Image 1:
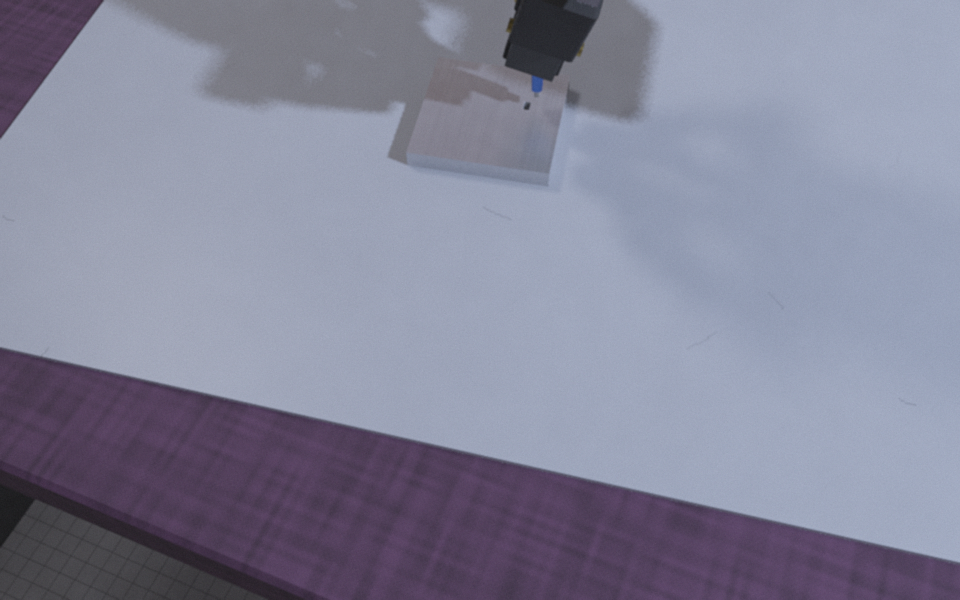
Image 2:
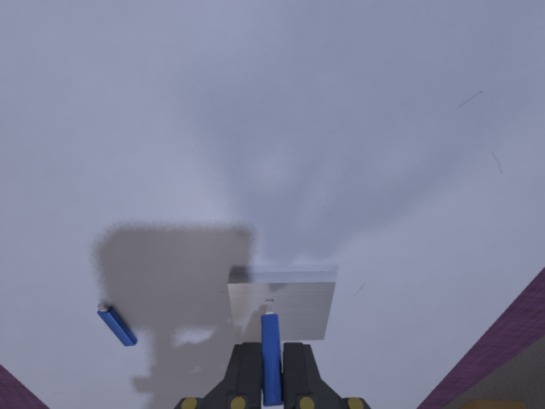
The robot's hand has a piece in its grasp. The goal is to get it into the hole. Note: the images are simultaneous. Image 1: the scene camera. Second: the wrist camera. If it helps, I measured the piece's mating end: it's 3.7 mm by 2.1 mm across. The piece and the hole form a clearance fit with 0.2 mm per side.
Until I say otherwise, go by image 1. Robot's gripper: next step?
Turn the piece 6 deg clockwise, as seen from its tail end. Move the piece 3.6 mm to the left. Then slide it straight in.
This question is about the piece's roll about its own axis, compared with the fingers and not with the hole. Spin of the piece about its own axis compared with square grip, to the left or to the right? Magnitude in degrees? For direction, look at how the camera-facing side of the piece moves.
Unclear from this view: somewhere between 20 deg left and 12 deg right. I'd look again from closer, or from another side.
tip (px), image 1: [537, 94]
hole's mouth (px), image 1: [526, 105]
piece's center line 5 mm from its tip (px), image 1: [537, 83]
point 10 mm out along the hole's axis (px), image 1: [527, 85]
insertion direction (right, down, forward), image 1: [0.00, 0.55, 0.84]
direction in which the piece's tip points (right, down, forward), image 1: [0.02, 0.53, 0.85]
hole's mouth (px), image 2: [269, 300]
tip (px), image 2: [269, 307]
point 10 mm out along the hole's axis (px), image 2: [269, 318]
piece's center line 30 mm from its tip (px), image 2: [272, 377]
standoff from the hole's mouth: 6.5 mm
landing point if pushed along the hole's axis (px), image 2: [269, 296]
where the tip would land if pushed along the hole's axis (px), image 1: [536, 106]
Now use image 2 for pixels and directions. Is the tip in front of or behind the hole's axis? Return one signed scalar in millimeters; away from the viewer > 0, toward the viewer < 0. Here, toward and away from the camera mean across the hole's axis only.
-3.6
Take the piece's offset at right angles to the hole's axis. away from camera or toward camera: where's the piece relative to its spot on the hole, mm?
toward camera, 3.6 mm
